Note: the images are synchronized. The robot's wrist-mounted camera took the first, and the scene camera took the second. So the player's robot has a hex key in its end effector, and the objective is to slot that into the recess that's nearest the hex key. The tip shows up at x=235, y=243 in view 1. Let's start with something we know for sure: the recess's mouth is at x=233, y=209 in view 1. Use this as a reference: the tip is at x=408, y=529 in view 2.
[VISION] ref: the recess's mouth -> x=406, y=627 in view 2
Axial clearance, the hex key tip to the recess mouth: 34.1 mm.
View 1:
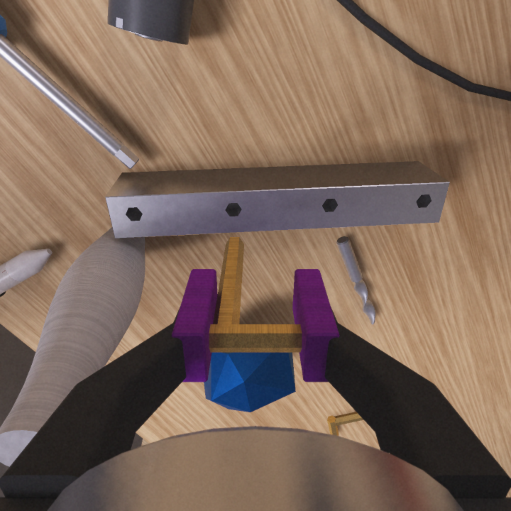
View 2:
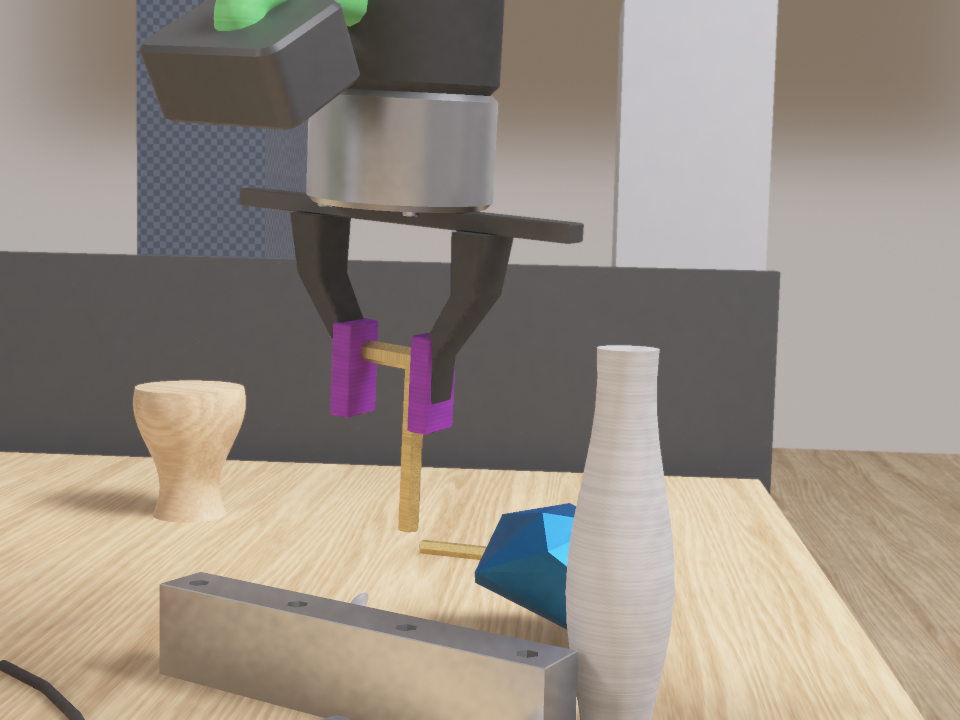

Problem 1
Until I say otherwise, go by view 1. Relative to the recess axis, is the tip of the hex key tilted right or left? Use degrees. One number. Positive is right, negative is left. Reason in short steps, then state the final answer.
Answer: Tip at x=235, y=243
50 mm back along its center line: x=226, y=318
If it were straight, that would be at x=239, y=326
The difference has a component of 12.4 px left
At about 3.42 px/mm, that's 12.4 / 3.42 = 3.6 mm
Its tail end leans asin(3.6 / 50) = 4° that way, so its tip points right
So: +4
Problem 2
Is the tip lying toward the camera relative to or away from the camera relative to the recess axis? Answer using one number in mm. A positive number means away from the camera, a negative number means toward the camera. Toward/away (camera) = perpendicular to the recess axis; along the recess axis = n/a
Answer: 0.0
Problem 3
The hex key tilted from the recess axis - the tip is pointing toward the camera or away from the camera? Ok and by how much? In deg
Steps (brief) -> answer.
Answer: If it were straight, the hex key would be seen about 29° from end-on
It's seen about 26° from end-on
Its tail end leans 29 - 26 = 3° toward the camera, so its tip points away from the camera
So: away, 3 degrees
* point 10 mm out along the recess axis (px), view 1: x=234, y=218
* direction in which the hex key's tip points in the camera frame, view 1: [0.00, -0.46, 0.89]
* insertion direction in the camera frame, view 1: [-0.07, -0.51, 0.86]
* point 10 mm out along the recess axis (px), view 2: x=406, y=599
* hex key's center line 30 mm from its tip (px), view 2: x=412, y=443
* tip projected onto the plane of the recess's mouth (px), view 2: x=406, y=627
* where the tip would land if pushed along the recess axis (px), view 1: x=233, y=209
